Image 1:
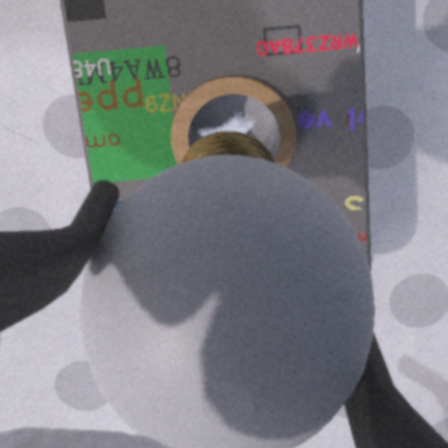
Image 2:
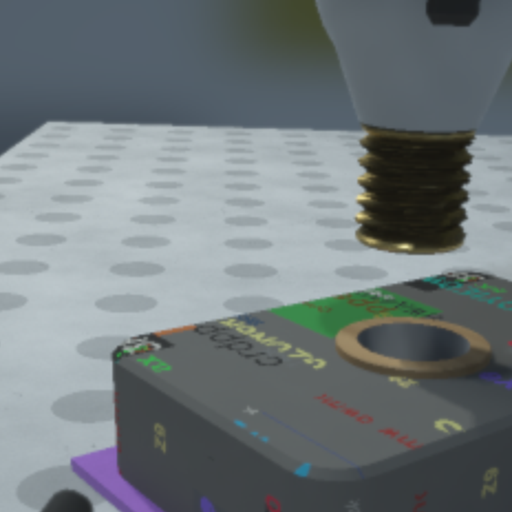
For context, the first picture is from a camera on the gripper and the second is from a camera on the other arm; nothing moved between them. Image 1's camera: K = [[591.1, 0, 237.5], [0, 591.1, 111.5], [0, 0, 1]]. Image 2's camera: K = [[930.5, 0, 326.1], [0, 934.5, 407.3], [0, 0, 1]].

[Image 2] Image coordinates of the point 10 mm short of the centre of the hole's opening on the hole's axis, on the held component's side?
(416,300)

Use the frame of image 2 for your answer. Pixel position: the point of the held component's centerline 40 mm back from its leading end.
(423,53)

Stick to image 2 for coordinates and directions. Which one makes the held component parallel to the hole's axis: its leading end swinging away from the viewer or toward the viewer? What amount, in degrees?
toward, 1°

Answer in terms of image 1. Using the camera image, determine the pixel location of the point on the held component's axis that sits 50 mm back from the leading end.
(228,280)

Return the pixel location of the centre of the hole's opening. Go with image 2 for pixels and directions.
(413,341)

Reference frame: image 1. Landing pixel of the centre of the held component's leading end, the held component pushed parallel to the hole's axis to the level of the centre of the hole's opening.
(228,146)

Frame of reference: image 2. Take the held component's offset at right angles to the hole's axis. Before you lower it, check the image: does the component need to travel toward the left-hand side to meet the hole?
No

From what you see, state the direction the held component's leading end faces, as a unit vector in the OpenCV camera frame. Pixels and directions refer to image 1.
[-0.02, -0.27, 0.96]

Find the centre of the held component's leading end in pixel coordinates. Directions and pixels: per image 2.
(409,241)

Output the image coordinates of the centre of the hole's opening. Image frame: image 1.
(233,138)

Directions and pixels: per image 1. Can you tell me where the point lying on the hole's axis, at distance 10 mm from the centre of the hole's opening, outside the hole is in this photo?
(233,149)

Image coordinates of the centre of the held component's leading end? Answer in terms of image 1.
(227,175)

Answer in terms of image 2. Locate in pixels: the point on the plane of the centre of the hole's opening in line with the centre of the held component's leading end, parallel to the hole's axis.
(401,340)

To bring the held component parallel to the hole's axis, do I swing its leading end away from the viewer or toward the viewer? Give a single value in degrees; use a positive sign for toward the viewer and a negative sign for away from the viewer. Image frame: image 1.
-1
